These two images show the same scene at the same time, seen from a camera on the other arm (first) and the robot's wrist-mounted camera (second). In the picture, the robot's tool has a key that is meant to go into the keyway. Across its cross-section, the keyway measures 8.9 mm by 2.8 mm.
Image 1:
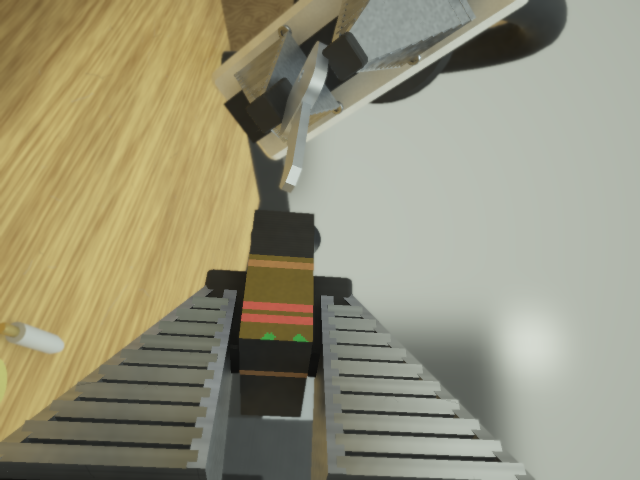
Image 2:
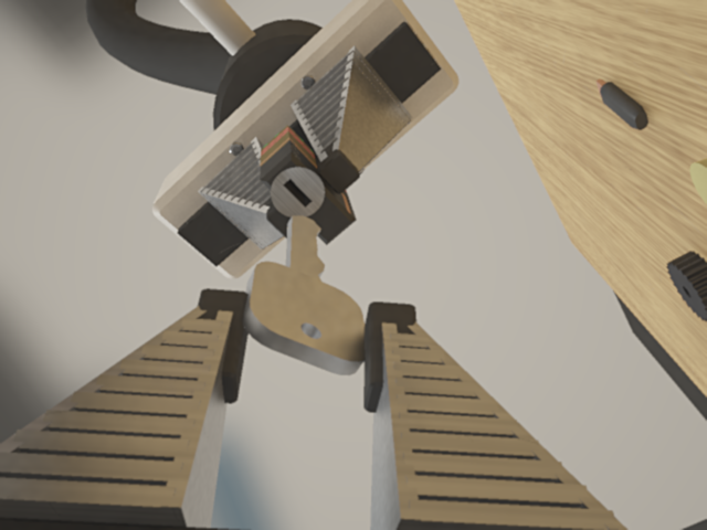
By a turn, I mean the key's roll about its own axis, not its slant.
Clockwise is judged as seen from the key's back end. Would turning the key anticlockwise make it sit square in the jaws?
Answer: Yes
